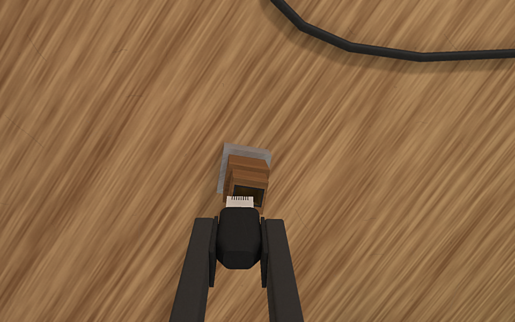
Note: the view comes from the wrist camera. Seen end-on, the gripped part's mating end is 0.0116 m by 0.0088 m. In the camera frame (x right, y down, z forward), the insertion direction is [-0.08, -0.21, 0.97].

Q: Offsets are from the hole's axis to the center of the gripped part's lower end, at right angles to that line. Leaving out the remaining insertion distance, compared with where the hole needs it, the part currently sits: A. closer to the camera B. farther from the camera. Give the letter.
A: B
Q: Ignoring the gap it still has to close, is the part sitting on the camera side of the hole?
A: No
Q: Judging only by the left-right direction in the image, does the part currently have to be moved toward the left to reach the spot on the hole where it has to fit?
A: No
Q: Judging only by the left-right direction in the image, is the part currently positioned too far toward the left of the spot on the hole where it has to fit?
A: Yes
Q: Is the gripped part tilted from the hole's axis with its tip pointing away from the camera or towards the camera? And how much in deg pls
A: 7 degrees towards
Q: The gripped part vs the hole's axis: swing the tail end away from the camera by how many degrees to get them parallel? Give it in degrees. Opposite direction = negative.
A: -7
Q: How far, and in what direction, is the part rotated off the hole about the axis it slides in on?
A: 9 degrees counterclockwise
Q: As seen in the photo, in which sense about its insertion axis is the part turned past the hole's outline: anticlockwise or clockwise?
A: anticlockwise
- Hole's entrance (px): (248, 196)
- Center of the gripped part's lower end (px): (239, 202)
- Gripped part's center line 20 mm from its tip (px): (239, 225)
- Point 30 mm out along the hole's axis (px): (252, 220)
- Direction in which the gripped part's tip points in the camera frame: [-0.03, -0.34, 0.94]
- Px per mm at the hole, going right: 2.2
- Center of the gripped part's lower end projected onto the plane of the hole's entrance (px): (239, 202)
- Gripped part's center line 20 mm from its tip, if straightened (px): (241, 218)
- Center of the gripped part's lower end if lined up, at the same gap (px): (248, 196)
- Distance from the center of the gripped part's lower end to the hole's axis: 5 mm
